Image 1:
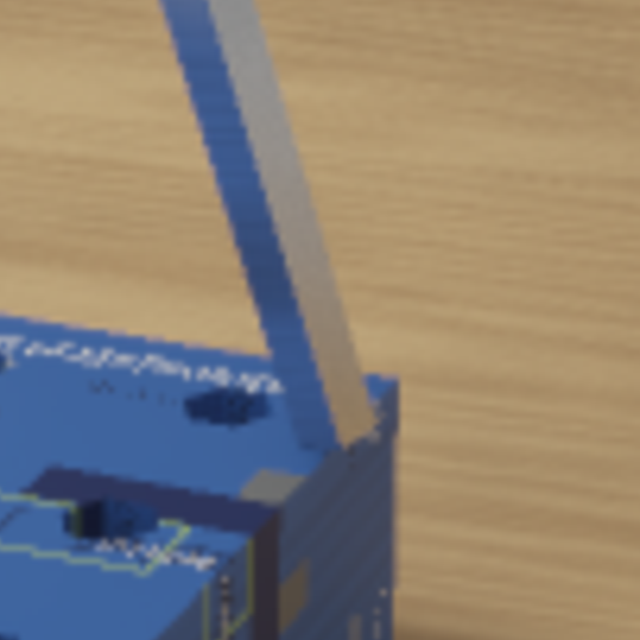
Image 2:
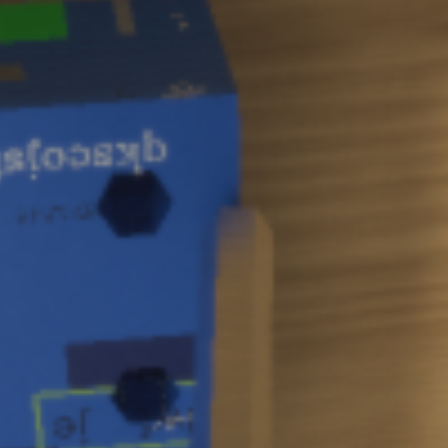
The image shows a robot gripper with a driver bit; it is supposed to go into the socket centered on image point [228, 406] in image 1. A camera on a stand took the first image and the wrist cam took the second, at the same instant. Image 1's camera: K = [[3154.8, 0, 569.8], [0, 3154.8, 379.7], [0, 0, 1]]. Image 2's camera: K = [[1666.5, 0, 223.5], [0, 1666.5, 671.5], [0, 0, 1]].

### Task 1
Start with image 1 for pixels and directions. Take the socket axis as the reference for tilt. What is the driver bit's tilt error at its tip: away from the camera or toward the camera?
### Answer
The tip is off by 12.7° away from the camera.
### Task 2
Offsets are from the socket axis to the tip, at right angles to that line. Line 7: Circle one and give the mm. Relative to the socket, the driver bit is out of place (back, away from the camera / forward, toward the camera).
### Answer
Forward, toward the camera, 7.6 mm
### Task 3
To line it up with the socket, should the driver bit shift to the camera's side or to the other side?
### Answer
the other side
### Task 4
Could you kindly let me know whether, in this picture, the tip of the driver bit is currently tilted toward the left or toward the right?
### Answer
The tip is tilted toward the right.
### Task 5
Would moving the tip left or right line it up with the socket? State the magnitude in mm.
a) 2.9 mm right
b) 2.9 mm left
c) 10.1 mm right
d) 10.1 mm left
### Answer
d
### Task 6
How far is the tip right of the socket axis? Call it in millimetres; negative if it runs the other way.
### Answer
10.1
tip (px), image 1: [335, 426]
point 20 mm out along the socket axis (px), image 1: [227, 210]
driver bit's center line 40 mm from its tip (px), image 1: [227, 67]
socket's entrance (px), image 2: [134, 204]
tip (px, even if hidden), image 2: [236, 228]
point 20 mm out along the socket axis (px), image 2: [150, 284]
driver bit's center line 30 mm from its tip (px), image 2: [231, 417]
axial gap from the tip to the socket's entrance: 1.4 mm
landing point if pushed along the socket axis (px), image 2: [235, 223]
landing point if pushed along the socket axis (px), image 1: [334, 440]
